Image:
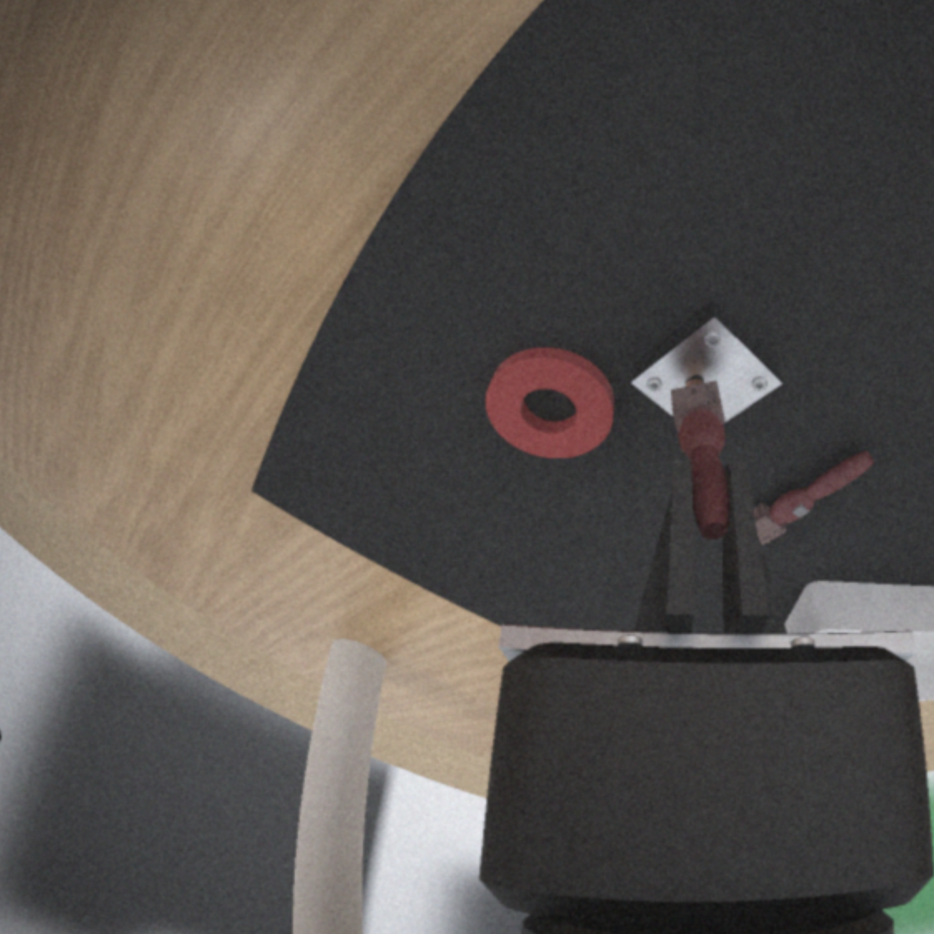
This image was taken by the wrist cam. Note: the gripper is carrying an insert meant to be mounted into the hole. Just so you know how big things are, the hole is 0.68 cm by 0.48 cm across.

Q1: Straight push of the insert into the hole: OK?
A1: No. Tilt the insert's tail end 3° left and 9° to the far side, pivoting on its leading end. Roll it 32° counterclockwise, as seen from its tail end. Then push it straight in.
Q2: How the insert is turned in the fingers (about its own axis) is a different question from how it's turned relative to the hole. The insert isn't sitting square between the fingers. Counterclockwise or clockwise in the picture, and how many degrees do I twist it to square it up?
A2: Clockwise, 14°
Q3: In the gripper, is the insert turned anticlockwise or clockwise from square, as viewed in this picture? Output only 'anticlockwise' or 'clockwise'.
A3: anticlockwise
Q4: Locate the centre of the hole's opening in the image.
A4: (694, 382)
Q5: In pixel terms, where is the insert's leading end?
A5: (694, 384)
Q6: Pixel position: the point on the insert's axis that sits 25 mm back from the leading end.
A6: (700, 424)
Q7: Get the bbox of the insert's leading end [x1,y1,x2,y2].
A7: [685, 378, 703, 390]
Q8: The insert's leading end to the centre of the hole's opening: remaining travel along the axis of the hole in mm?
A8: 0.8 mm
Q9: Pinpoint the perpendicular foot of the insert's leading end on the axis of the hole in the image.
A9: (694, 384)
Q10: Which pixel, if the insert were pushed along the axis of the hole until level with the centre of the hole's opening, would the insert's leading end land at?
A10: (694, 383)
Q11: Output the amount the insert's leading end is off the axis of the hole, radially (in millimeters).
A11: 0.3
